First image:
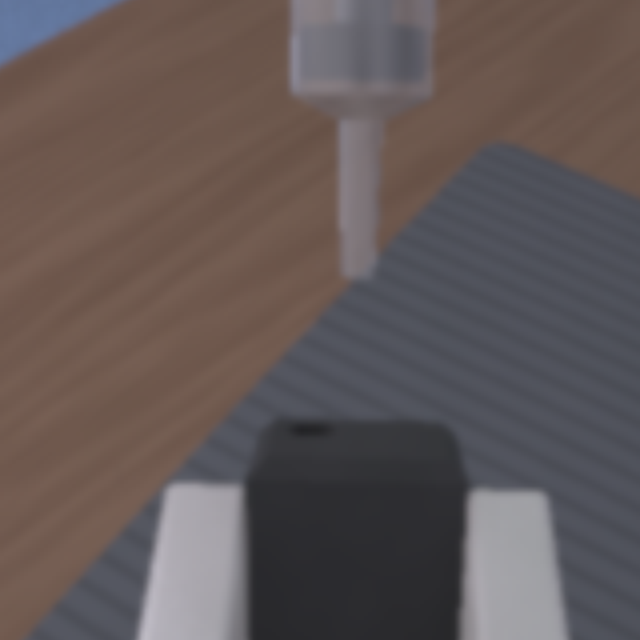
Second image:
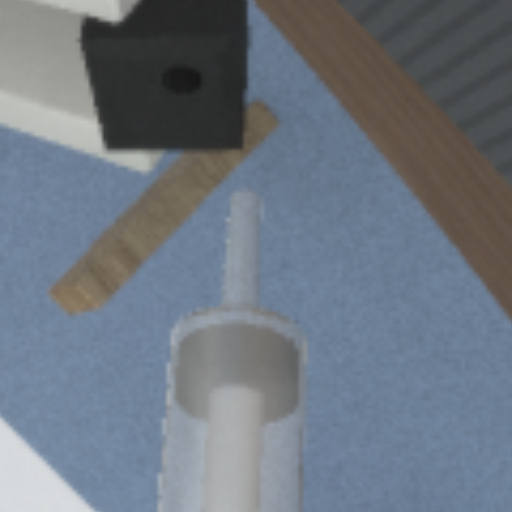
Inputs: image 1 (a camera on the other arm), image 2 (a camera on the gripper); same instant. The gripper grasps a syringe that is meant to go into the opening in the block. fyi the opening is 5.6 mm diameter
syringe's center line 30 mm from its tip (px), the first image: [363, 19]
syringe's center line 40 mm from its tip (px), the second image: [231, 484]
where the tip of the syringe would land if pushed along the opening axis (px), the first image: [355, 411]
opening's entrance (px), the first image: [311, 429]
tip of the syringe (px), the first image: [357, 275]
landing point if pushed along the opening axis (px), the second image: [251, 103]
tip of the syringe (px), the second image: [246, 199]
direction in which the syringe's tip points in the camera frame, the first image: [-0.02, 0.95, 0.30]
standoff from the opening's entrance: 16.5 mm
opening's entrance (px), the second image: [181, 80]
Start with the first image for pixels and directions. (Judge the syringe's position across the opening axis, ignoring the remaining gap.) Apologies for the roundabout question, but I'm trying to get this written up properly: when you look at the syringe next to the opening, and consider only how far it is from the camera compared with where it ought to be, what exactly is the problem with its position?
It's too far from the camera
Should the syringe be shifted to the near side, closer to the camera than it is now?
Yes
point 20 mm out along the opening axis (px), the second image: [170, 198]
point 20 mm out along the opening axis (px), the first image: [313, 253]
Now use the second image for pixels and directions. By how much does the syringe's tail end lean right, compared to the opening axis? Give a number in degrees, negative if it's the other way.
0
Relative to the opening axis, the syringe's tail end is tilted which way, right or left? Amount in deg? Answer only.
0 degrees
